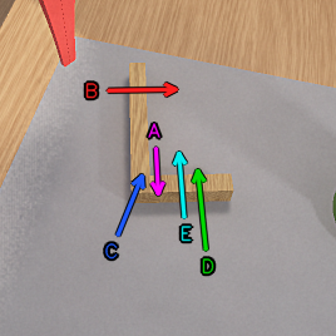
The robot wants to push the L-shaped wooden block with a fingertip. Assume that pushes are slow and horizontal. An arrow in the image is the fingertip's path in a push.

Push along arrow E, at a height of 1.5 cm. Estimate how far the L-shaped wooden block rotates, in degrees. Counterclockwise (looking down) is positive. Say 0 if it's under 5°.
15
